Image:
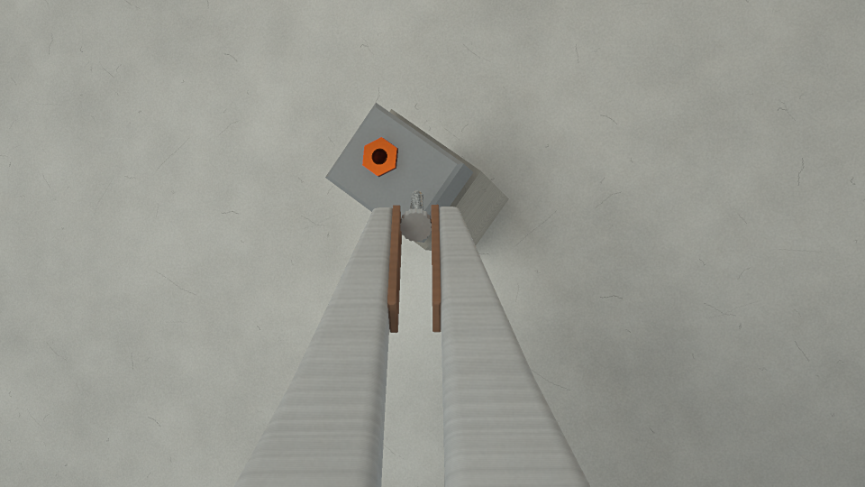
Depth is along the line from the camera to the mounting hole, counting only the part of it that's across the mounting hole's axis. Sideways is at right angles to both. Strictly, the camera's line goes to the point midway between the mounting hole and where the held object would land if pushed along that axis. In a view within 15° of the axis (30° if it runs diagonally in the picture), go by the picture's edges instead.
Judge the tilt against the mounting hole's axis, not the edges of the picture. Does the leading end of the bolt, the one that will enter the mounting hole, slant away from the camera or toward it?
away
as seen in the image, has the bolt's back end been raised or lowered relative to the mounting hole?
it's been lowered.
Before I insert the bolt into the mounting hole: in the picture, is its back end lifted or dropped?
Dropped
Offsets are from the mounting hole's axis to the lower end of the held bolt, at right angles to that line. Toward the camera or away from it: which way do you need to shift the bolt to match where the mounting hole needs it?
Away
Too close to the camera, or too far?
Too close.
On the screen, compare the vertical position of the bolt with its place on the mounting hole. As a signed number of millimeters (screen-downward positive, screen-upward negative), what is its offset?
+5 mm
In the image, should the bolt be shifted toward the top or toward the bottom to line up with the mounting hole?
Toward the top
